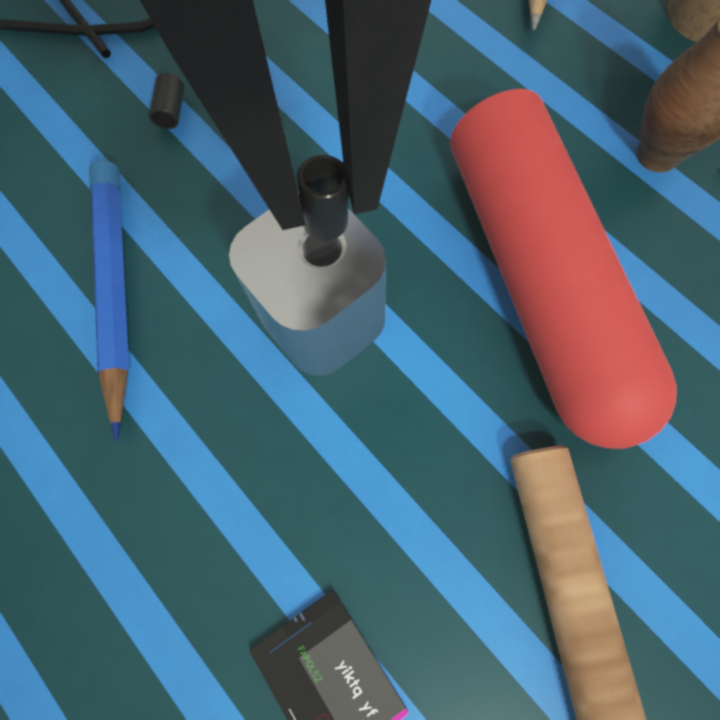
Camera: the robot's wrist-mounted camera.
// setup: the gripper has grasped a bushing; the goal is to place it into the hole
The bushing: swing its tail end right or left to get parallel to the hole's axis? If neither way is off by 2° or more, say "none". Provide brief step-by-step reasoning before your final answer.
Lower end at [325, 220]
10 mm back along its center line: [323, 189]
If it were straight, that would be at [319, 190]
The difference has a component of 3.9 px right
At about 5.49 px/mm, that's 3.9 / 5.49 = 0.7 mm
Its tail end leans asin(0.7 / 10) = 4° that way, so its lower end points left
Answer: left

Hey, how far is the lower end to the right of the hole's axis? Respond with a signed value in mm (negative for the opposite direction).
1.7

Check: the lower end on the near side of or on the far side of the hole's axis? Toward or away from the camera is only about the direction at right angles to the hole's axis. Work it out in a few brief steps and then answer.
Lower end at [325, 220], hole at [321, 246]
Gap along the axis ≈ 18.3 mm
Pushed straight in, it lands at [332, 263]
Its miss has a component of 19.0 px to the near side
Scale that way ≈ 3.88 px/mm
Offset = 19.0 / 3.88 = 4.9 mm
Answer: near side
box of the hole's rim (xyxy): [301, 228, 341, 264]
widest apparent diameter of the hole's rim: 40 px
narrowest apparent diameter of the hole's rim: 36 px
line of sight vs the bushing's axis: 33°
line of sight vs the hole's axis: 30°
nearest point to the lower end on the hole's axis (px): [312, 201]
